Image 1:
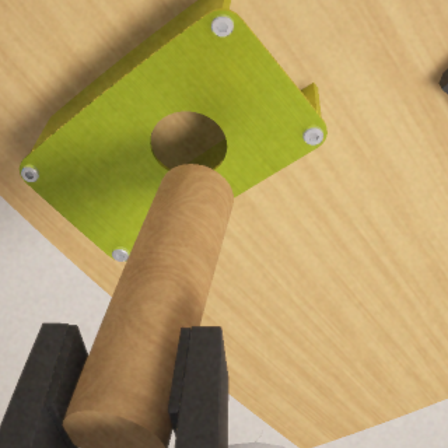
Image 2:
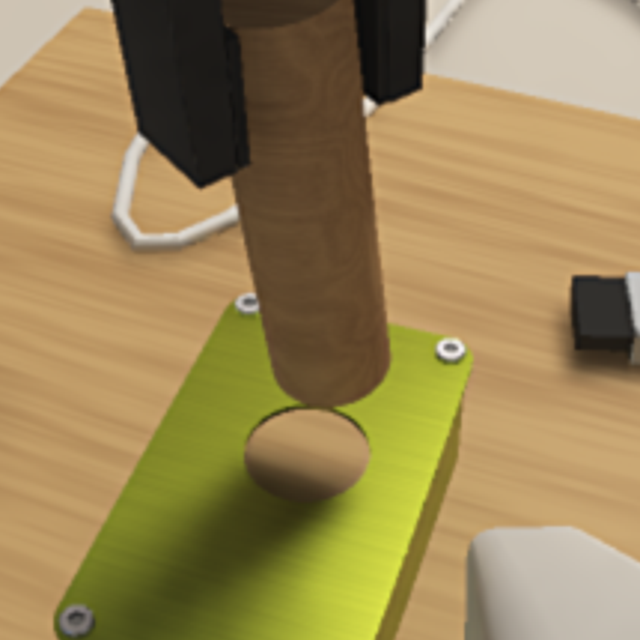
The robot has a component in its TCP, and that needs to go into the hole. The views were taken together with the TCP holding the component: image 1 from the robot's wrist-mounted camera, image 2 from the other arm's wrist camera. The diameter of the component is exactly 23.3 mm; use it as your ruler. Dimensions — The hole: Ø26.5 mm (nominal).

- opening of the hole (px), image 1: (188, 145)
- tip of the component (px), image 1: (196, 195)
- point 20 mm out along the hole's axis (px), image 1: (180, 179)
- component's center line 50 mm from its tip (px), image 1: (154, 317)
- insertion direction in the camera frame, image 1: [-0.03, -0.63, 0.78]
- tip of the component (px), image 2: (331, 360)
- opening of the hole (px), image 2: (306, 451)
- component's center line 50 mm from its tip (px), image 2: (300, 167)
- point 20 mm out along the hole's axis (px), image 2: (303, 386)
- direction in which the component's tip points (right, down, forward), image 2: [0.06, 0.70, 0.71]
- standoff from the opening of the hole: 26 mm
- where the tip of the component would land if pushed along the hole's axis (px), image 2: (333, 445)
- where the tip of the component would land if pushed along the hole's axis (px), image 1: (204, 149)
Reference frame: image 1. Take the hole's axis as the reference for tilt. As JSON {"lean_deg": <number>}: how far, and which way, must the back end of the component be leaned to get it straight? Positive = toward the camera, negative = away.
{"lean_deg": 2}
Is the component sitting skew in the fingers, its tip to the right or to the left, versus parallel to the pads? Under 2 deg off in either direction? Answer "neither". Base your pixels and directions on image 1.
right
